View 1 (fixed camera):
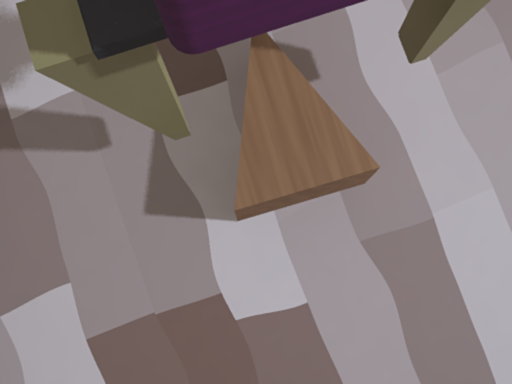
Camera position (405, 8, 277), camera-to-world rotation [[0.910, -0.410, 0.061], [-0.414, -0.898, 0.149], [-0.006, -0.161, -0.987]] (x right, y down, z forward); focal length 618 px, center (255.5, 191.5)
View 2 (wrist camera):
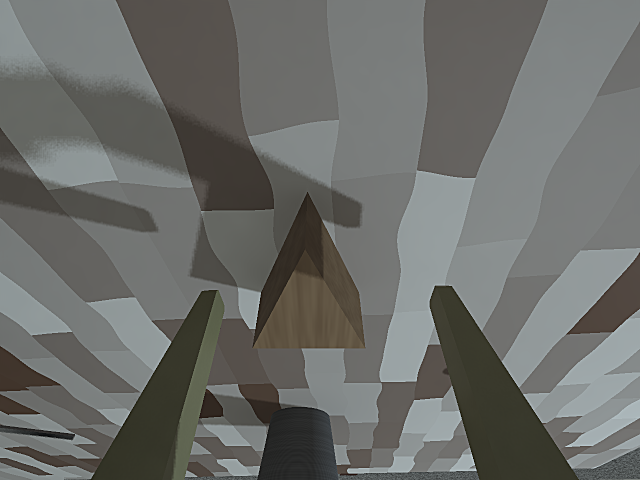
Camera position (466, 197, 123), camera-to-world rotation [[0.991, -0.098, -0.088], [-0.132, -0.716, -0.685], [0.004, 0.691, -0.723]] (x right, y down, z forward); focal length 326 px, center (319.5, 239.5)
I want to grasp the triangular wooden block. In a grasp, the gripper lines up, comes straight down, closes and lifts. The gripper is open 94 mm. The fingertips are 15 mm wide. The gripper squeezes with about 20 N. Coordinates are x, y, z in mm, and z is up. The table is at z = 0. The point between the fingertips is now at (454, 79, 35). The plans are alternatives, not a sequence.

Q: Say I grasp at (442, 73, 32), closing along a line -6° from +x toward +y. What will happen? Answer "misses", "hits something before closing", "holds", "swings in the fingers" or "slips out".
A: holds

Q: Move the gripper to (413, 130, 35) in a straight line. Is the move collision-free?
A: Yes

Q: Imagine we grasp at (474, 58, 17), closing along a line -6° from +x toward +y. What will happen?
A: A finger hits the triangular wooden block on the way in.

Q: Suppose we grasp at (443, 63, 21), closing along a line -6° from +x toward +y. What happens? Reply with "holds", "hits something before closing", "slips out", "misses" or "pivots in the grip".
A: holds

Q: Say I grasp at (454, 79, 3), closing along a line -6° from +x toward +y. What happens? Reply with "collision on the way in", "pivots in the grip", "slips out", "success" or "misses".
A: success

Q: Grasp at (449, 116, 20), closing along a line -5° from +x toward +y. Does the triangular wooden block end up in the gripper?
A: Yes

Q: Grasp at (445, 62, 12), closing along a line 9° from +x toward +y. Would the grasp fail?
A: No

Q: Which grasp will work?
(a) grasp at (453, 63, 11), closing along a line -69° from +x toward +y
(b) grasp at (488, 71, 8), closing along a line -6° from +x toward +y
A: (a)
